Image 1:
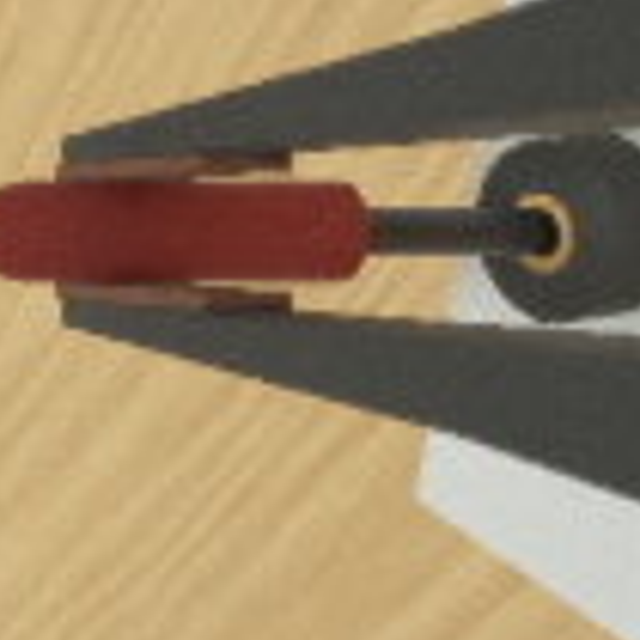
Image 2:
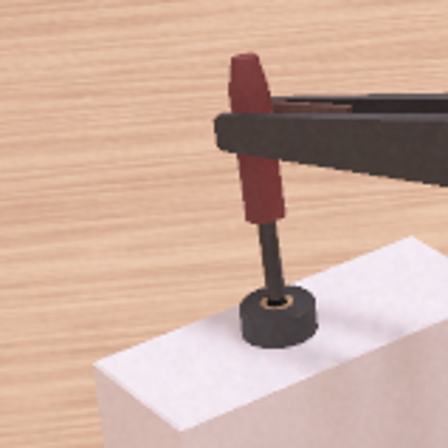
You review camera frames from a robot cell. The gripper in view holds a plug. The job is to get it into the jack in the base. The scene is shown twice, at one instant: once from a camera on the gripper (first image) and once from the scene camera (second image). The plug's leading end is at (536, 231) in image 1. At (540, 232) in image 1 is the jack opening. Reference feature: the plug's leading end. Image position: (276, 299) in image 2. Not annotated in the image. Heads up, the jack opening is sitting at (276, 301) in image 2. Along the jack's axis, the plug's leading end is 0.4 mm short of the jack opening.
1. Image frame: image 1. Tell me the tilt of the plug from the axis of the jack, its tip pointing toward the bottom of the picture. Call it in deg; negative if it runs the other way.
8

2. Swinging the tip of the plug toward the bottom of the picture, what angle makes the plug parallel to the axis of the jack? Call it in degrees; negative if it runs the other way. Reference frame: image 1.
-8

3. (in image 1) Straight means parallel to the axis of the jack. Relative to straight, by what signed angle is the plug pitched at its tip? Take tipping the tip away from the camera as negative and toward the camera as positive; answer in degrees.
+7°

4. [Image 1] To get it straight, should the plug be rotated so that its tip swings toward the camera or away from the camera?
Away from the camera
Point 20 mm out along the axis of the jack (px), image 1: (345, 263)
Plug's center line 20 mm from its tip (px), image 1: (319, 231)
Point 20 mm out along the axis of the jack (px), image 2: (267, 216)
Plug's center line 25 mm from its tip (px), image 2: (261, 184)
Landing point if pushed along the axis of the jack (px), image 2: (277, 301)
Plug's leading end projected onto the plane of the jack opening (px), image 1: (540, 231)
